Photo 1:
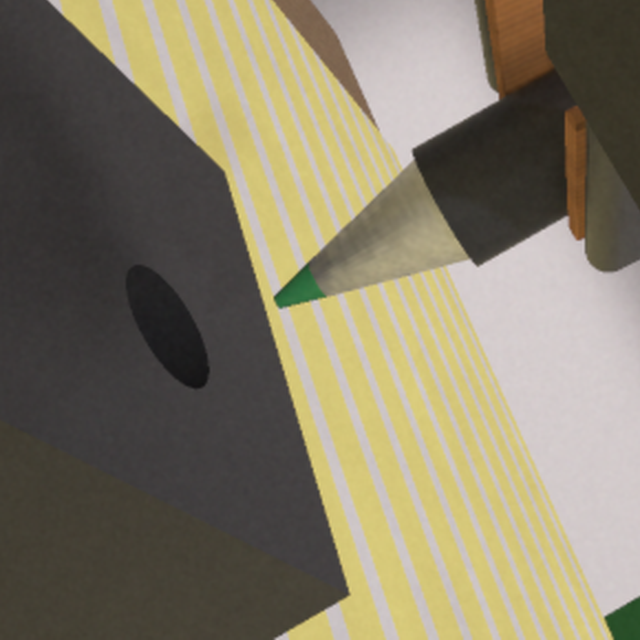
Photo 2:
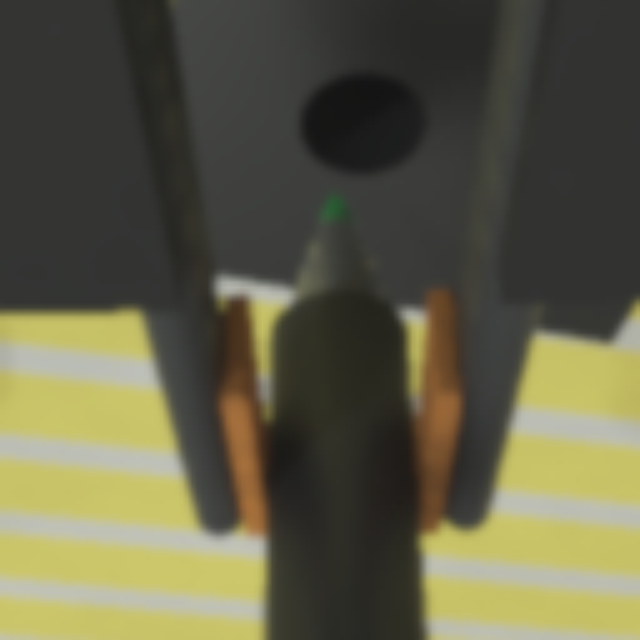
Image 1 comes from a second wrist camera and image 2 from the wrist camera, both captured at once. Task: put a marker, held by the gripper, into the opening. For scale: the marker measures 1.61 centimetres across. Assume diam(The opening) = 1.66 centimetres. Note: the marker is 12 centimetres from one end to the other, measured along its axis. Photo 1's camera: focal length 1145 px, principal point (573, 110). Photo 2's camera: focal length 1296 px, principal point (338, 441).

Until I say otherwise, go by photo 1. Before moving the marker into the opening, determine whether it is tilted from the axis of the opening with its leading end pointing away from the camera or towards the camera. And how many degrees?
Towards, 1°
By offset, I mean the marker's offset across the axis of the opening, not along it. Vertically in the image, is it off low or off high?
Low
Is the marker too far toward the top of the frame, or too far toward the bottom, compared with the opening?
Too far toward the bottom
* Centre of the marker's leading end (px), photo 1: (276, 302)
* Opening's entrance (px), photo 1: (169, 326)
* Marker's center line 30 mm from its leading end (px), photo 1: (498, 177)
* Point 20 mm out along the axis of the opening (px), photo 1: (317, 242)
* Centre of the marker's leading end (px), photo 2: (336, 199)
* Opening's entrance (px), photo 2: (363, 125)
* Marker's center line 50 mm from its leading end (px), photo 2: (343, 540)
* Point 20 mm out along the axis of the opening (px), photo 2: (366, 232)
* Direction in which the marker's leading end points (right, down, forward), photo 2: [-0.02, -0.81, 0.59]
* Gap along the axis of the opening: 12.4 mm
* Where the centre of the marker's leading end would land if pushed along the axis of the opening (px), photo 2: (335, 134)
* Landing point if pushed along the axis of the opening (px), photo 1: (184, 355)
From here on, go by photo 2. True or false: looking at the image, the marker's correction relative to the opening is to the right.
True
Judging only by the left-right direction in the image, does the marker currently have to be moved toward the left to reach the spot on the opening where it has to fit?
No
